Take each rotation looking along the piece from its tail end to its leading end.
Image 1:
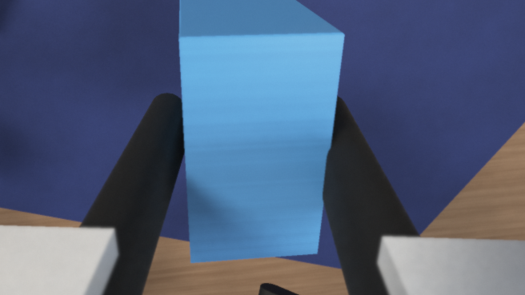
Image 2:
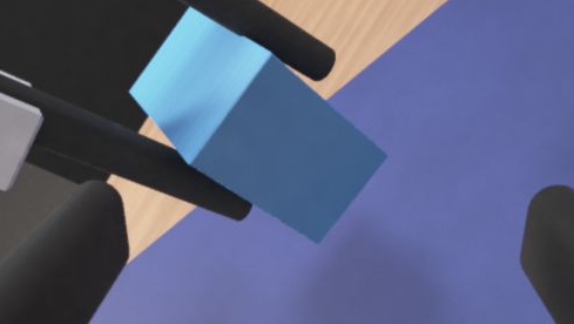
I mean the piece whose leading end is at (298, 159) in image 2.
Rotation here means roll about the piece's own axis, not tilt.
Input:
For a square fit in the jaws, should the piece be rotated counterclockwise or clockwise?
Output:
clockwise
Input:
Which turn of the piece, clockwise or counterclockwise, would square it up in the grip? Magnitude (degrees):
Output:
clockwise, 9°
